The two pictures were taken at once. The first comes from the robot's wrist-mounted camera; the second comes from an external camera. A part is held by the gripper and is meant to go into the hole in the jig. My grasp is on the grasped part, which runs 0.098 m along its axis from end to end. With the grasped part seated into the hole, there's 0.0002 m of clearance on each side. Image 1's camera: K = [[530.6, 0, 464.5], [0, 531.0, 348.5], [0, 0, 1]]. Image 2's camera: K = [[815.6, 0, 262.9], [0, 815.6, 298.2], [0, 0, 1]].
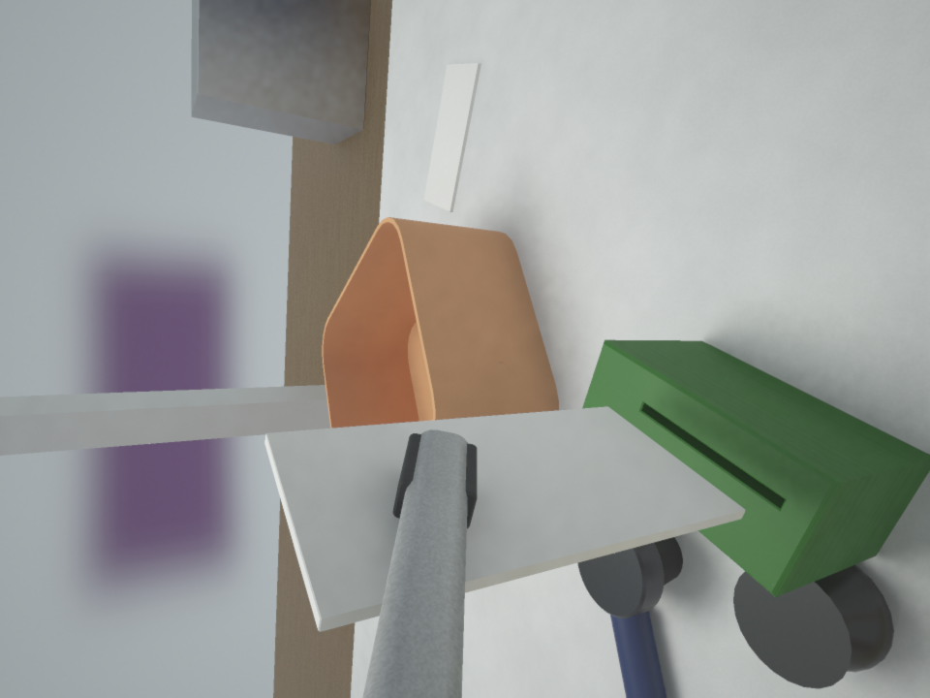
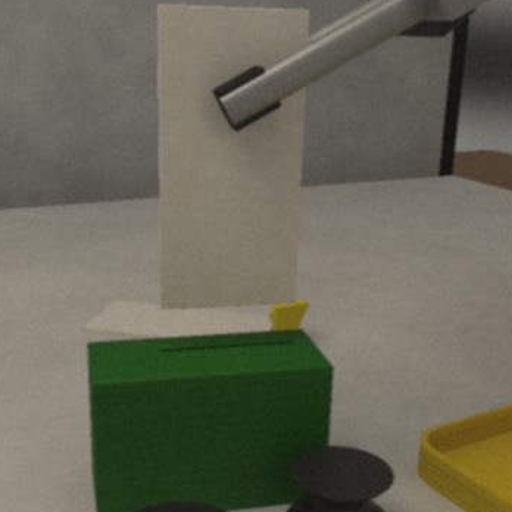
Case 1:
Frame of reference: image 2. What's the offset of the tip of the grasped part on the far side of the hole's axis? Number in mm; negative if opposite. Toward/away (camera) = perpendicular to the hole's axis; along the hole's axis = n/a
0
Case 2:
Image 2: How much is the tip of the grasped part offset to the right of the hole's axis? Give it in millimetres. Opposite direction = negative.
0
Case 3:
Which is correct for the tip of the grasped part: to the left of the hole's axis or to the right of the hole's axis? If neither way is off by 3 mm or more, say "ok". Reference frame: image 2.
ok
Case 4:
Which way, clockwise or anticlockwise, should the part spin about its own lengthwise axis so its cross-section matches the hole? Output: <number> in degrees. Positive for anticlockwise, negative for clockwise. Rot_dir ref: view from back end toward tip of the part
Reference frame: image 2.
0.0
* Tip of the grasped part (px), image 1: (666, 455)
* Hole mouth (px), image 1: (703, 449)
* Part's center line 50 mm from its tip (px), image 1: (512, 478)
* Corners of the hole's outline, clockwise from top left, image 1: (643, 402), (784, 499), (779, 509), (640, 410)
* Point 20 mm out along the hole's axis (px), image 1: (653, 456)
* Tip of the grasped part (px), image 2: (229, 305)
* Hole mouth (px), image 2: (227, 345)
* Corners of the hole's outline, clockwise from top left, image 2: (160, 348), (291, 339), (293, 342), (161, 351)
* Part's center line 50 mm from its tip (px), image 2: (231, 161)
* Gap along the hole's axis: 15 mm
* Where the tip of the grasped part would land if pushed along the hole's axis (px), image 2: (228, 345)
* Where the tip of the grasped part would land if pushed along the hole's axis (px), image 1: (703, 449)
